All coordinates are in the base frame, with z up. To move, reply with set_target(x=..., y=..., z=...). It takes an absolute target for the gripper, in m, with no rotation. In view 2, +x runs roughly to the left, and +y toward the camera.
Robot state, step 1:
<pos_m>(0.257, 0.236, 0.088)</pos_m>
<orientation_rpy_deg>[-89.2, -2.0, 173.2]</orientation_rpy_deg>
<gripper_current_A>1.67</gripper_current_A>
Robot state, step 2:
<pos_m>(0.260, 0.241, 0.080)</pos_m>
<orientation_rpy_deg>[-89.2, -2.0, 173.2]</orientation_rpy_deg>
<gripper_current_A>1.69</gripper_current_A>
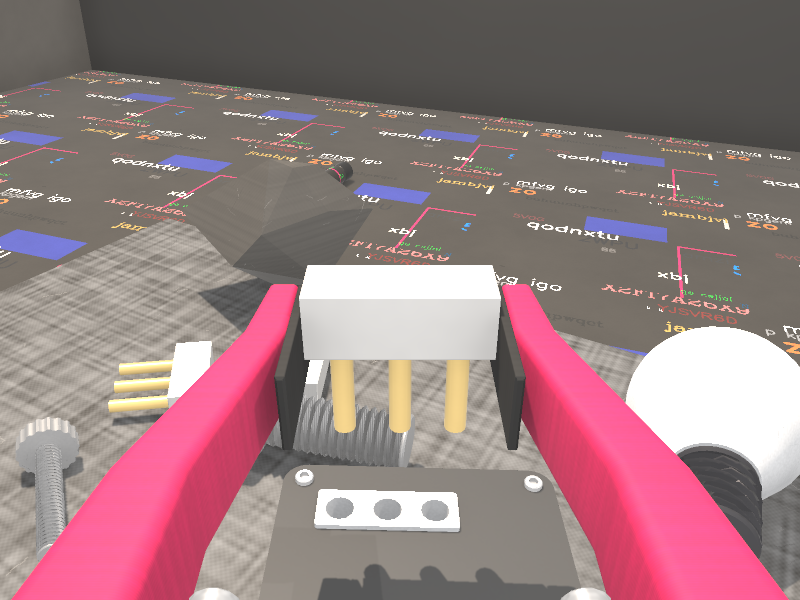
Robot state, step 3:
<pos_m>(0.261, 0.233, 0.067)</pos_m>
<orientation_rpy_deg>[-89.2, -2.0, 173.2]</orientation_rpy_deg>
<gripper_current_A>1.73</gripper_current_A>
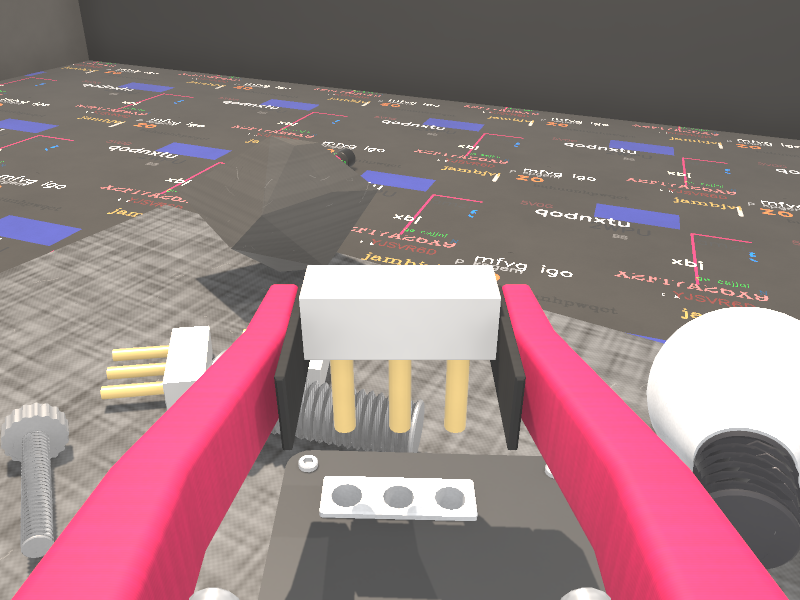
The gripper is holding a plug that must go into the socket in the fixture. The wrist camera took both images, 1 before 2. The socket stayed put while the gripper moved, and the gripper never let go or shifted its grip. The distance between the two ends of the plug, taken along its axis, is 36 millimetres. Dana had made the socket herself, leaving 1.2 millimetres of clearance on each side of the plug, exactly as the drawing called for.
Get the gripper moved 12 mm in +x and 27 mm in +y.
set_target(x=0.273, y=0.260, z=0.067)

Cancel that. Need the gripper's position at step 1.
(0.257, 0.236, 0.088)
